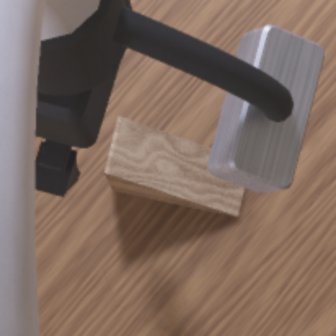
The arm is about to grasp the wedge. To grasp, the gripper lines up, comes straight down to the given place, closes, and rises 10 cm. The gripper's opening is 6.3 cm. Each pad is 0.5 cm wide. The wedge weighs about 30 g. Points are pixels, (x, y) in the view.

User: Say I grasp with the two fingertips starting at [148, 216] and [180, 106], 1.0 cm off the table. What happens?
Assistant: It's held firmly, and lifts cleanly.
